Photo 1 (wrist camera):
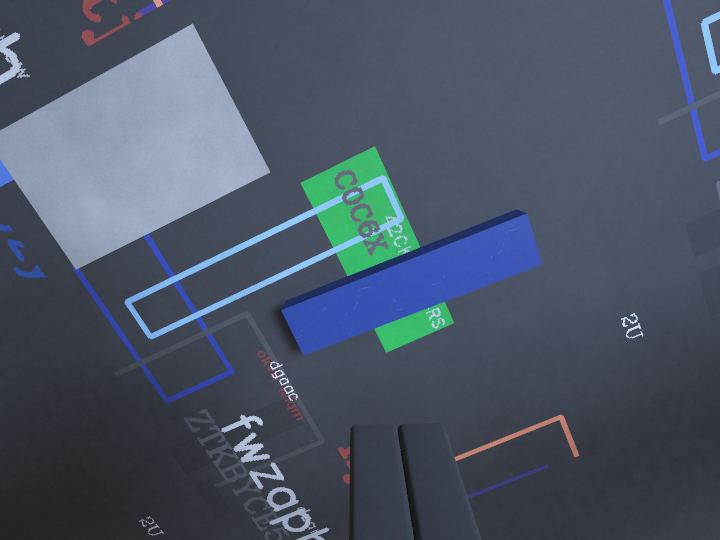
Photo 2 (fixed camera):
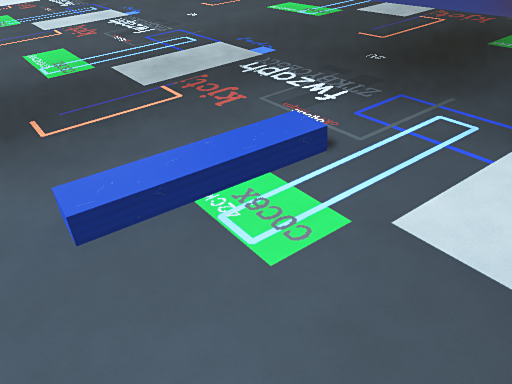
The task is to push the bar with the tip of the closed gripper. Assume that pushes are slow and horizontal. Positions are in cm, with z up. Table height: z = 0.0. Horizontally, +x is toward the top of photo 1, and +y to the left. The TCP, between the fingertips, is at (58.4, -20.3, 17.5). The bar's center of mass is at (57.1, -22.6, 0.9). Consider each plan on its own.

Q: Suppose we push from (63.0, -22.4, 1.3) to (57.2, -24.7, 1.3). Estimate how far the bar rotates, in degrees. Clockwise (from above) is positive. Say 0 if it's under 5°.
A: 21

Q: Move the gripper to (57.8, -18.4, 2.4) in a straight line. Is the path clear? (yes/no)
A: yes

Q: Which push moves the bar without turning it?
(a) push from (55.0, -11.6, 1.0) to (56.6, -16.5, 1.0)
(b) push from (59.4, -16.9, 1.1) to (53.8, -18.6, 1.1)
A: (a)

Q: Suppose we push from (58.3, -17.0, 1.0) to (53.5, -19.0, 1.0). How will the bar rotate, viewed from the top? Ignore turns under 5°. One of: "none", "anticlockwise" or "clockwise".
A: anticlockwise

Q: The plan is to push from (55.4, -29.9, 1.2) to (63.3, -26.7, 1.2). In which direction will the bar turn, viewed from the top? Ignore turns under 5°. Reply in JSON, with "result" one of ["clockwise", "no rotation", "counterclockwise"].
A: {"result": "counterclockwise"}

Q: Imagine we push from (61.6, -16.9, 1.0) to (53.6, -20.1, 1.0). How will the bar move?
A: It slides, and turns counterclockwise by about 30° (seen from above).
